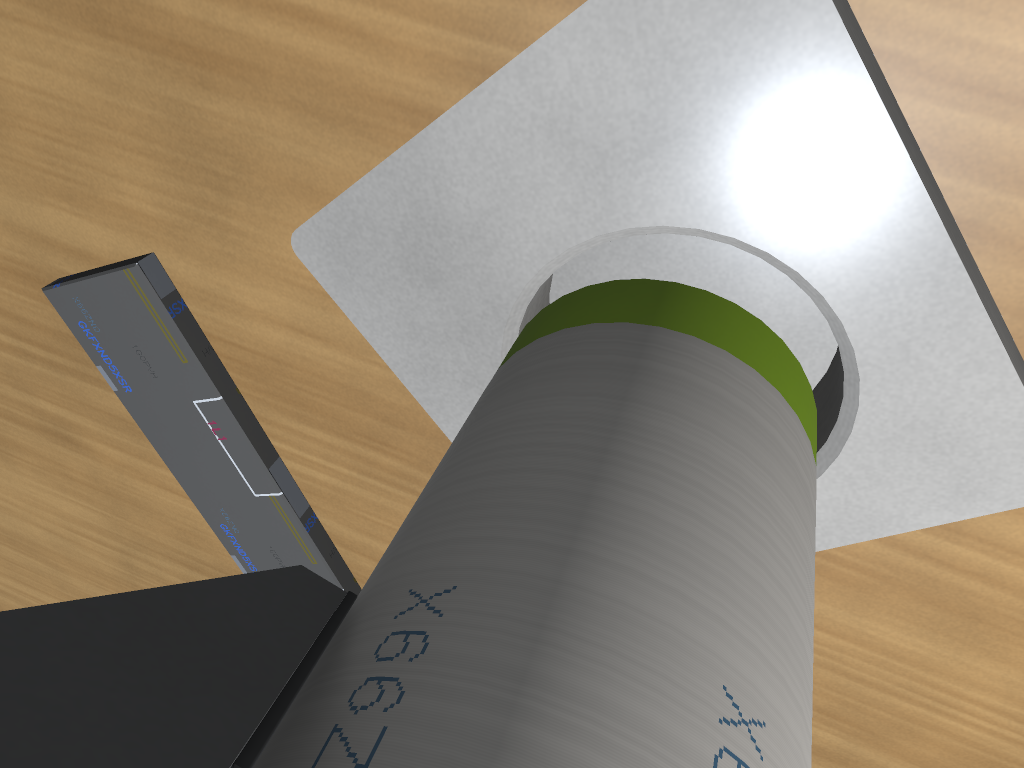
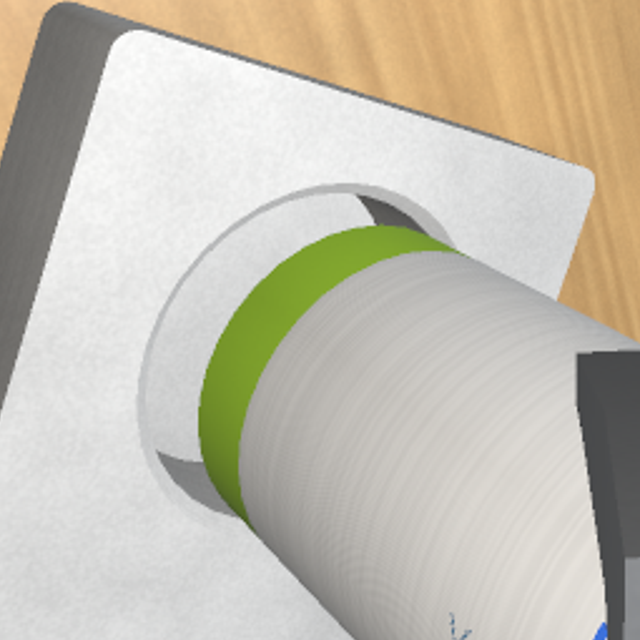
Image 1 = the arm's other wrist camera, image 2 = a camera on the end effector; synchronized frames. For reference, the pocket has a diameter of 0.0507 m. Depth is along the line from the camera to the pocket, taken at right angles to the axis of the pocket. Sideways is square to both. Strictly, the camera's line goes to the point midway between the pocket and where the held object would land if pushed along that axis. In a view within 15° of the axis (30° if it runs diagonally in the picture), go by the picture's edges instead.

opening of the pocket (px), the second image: (321, 365)
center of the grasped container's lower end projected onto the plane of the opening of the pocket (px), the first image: (657, 393)
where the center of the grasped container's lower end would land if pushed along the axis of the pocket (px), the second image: (330, 366)
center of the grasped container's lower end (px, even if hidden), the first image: (652, 410)
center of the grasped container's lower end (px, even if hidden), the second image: (346, 378)
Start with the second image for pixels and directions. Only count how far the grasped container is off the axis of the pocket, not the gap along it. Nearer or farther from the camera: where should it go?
nearer
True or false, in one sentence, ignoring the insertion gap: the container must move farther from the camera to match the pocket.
False, it must not move farther from the camera.
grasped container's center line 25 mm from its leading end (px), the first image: (616, 526)
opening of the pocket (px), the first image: (666, 390)
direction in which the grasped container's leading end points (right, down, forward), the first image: [0.33, -0.56, 0.76]
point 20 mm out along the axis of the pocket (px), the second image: (398, 422)
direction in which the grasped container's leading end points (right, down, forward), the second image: [-0.62, -0.28, 0.74]
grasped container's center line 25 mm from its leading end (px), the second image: (449, 454)
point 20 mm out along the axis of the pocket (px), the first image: (641, 474)
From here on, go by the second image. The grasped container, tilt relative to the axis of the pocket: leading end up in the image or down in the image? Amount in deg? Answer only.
0°
